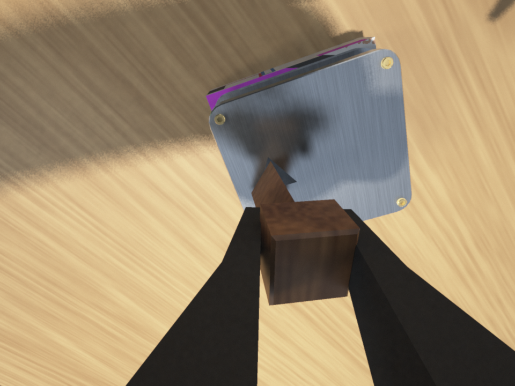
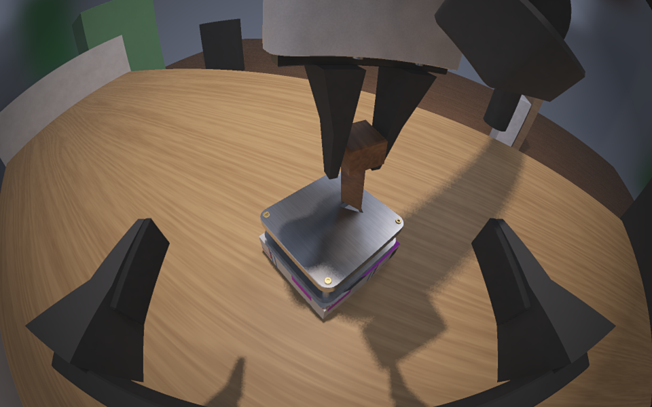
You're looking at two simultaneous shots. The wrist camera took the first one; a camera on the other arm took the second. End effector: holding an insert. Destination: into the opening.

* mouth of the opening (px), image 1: [274, 177]
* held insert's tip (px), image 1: [270, 181]
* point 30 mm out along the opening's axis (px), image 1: [281, 211]
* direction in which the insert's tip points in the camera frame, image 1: [-0.15, -0.42, 0.89]
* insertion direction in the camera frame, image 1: [-0.02, -0.46, 0.89]
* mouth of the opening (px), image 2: [352, 204]
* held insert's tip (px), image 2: [354, 201]
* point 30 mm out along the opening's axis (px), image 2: [358, 173]
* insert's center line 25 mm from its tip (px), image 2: [356, 178]
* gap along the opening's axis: 1.1 mm
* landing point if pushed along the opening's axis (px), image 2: [354, 202]
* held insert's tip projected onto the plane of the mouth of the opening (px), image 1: [269, 180]
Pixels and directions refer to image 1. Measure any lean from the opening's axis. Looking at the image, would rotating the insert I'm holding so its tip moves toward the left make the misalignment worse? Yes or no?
Yes
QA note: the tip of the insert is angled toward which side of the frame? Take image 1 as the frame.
Left
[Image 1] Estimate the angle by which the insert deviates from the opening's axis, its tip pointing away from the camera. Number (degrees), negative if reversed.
1
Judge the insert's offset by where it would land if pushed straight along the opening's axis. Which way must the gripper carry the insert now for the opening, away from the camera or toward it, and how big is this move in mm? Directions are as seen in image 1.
Toward the camera, 1.2 mm.
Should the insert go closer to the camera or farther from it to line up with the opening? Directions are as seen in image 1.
Closer
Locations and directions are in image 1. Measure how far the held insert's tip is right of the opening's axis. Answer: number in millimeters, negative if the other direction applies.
-2.4
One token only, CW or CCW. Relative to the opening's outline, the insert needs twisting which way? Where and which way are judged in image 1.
CCW
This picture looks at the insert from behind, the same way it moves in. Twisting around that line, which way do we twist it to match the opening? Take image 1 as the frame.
Counterclockwise.
